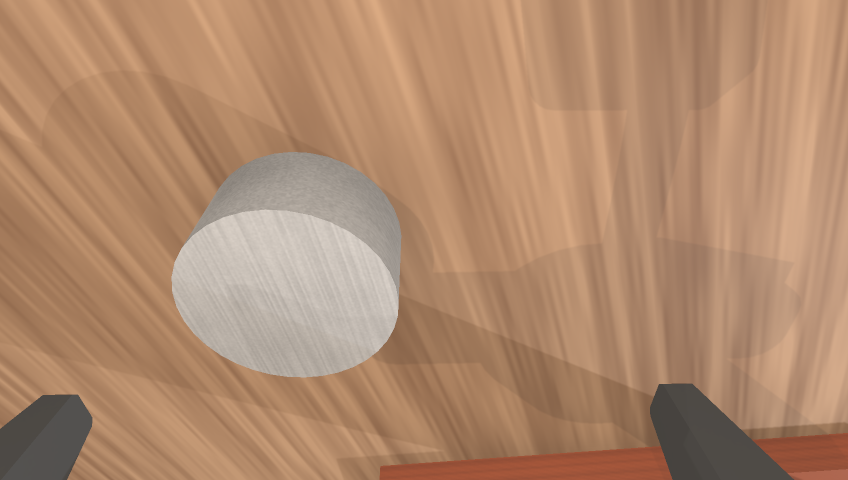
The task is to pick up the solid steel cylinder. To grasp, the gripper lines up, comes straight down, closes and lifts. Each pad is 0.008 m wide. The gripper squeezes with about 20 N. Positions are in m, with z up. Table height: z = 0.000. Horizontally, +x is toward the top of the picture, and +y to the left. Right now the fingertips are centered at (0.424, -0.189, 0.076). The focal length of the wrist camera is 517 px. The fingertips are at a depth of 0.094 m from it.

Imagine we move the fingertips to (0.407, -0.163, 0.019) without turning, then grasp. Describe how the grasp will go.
It's held firmly, and lifts cleanly.
